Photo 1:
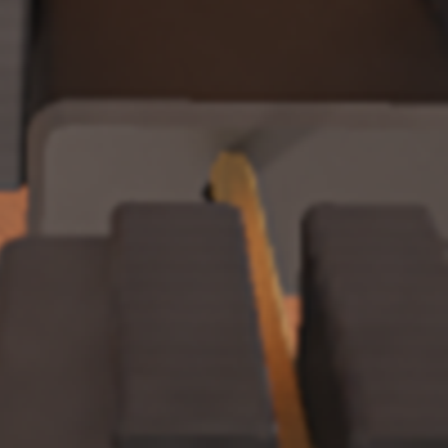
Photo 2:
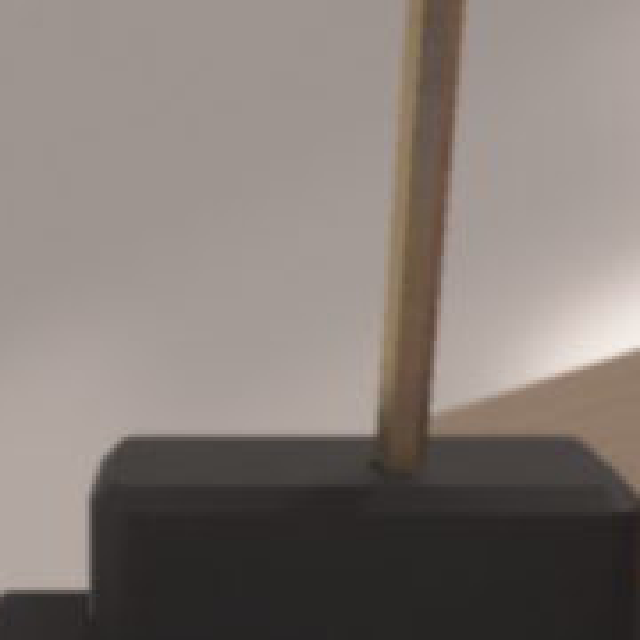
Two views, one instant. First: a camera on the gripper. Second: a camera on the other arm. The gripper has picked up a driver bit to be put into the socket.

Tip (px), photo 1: (231, 171)
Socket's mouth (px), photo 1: (229, 193)
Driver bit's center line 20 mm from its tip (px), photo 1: (250, 272)
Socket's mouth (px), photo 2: (395, 463)
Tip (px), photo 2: (399, 465)
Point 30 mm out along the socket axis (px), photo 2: (402, 8)
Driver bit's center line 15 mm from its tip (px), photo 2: (416, 245)
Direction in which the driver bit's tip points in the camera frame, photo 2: [-0.03, 0.95, 0.31]
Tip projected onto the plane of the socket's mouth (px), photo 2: (399, 471)
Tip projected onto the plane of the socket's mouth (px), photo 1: (230, 168)

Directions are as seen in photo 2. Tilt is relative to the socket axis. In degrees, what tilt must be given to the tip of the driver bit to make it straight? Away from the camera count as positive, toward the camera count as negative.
-11°

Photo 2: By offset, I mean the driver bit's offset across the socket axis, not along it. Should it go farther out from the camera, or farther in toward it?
Farther out from the camera, 2.2 mm.

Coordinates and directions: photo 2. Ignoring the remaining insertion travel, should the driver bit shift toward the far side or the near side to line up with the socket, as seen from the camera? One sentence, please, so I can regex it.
It should shift toward the far side.

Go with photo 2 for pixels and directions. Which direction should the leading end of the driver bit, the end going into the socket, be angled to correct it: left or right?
right
